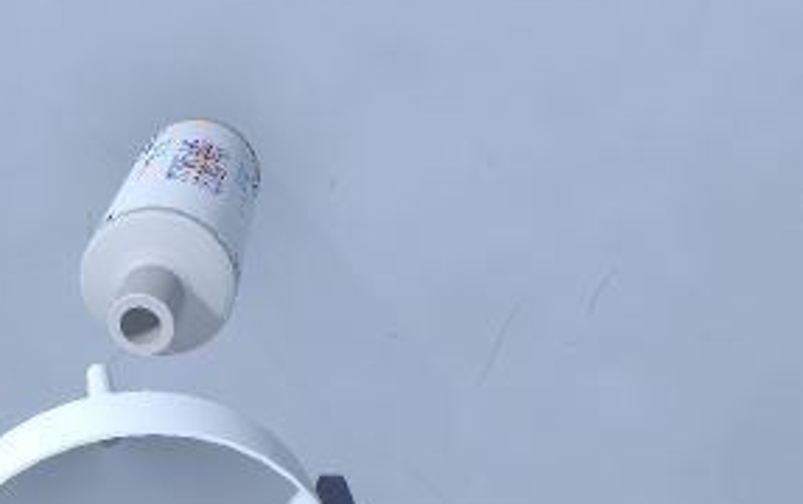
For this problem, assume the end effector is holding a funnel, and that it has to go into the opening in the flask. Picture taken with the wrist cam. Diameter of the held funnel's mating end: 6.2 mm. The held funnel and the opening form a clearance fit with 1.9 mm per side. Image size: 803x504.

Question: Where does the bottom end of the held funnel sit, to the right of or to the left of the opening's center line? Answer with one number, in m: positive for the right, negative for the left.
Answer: -0.0045
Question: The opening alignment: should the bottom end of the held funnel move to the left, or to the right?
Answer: Right
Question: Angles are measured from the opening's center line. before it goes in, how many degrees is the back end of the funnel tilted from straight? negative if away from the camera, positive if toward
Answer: +7°
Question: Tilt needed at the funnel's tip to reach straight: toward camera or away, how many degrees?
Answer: Toward, 7°
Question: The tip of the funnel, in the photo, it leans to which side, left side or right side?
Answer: left
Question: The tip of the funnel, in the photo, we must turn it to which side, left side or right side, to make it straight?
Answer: right
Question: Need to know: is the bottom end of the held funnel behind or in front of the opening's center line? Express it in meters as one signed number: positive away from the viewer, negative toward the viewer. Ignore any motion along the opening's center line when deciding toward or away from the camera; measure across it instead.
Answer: -0.0014
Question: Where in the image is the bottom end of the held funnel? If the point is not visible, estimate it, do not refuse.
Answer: [99, 374]
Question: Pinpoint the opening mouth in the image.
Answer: [140, 326]
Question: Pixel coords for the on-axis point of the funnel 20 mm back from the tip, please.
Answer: [107, 425]
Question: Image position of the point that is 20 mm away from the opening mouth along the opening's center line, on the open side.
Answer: [124, 367]
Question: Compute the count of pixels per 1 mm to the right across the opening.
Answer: 4.3
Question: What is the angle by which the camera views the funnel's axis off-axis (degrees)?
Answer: 29
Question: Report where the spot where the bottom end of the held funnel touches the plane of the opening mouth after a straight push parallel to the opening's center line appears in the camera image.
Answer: [125, 314]
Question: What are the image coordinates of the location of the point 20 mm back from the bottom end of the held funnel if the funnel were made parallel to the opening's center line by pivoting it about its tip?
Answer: [76, 426]
